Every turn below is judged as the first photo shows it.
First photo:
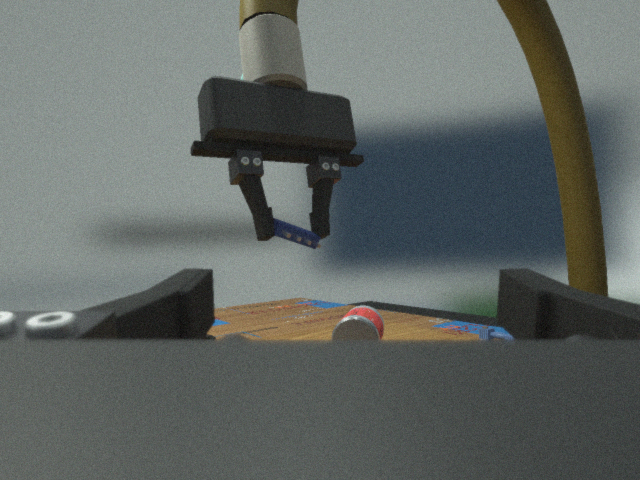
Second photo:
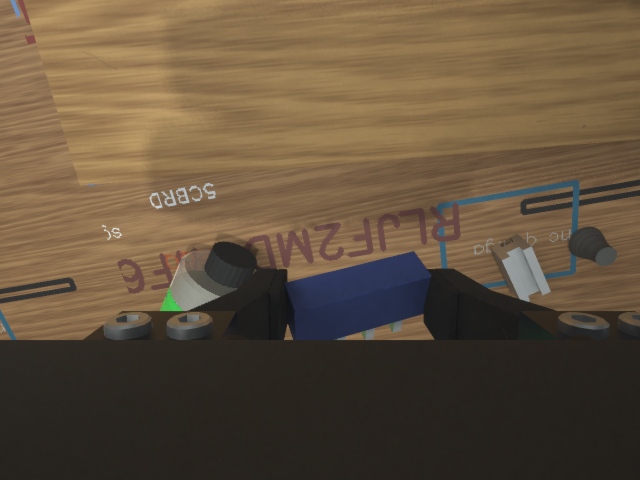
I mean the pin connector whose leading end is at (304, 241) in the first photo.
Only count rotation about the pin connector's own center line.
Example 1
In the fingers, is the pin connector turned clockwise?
yes
